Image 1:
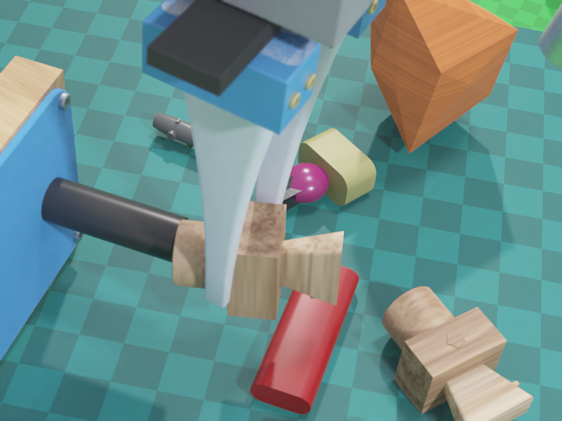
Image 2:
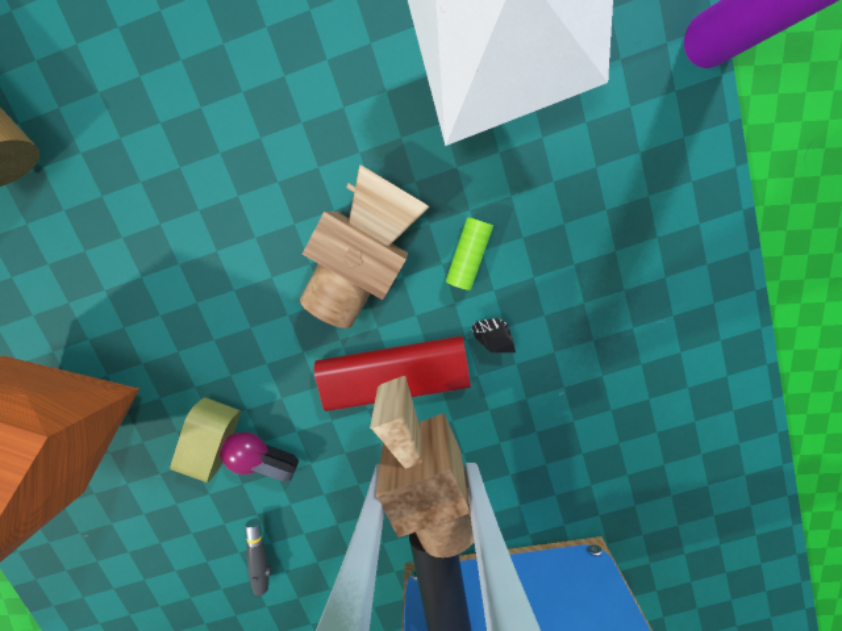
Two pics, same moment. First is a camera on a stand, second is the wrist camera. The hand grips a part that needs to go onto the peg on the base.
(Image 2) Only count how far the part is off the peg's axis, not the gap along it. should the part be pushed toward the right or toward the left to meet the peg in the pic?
toward the left
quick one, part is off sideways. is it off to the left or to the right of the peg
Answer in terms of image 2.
to the right
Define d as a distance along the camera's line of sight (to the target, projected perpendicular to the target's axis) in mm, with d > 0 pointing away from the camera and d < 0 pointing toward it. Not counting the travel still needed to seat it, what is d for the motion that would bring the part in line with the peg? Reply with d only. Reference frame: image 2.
3
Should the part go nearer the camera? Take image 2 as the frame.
No
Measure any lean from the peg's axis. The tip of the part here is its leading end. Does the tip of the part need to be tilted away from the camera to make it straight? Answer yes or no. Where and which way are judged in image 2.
no
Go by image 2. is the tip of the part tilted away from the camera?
yes
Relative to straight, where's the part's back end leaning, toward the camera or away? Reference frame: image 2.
It's leaning toward the camera.
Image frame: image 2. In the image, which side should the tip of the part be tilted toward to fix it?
Left
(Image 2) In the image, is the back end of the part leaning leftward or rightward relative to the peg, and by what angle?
Leftward, 13.0°
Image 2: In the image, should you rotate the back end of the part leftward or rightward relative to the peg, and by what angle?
Rightward, 13.0°
